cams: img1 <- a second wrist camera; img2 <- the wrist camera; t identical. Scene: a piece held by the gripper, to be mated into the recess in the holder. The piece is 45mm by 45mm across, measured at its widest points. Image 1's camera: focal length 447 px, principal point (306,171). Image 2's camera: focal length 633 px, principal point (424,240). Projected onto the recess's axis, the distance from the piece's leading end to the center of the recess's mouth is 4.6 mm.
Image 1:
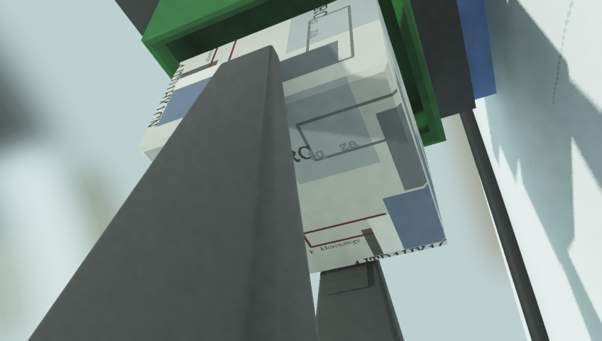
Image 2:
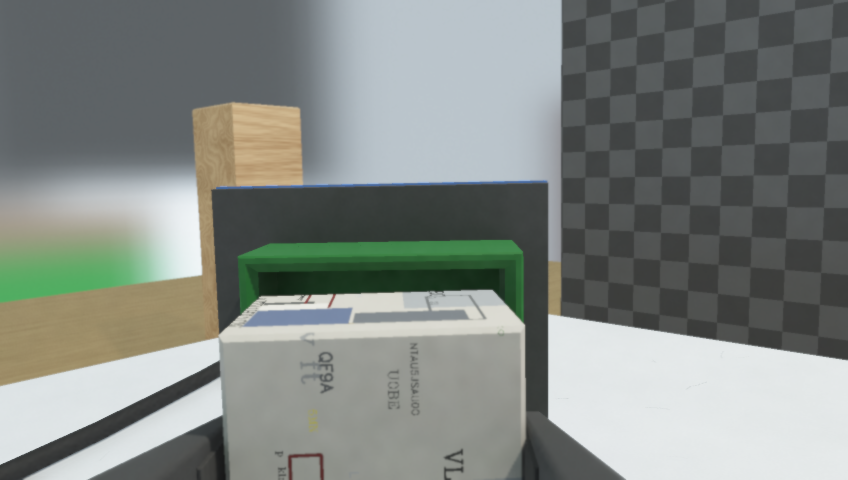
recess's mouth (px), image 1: (309,96)
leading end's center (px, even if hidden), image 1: (311,107)
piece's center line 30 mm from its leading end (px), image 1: (306,196)
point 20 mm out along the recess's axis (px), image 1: (309,153)
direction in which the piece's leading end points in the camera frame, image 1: [0.04, -0.67, 0.74]
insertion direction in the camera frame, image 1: [0.00, -0.73, 0.68]
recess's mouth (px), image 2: (382,393)
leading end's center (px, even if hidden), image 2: (380,403)
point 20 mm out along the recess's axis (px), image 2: (371,433)
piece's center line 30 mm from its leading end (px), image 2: (377,474)
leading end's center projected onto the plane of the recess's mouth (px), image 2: (382,395)
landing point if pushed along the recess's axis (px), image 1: (310,96)
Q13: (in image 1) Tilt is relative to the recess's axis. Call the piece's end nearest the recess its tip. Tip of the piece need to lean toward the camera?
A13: Yes
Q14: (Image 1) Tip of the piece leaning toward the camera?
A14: No
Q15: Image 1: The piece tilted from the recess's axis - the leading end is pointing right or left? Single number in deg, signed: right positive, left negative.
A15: 2
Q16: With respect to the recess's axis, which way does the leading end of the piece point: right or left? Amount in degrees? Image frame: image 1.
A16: right, 2°
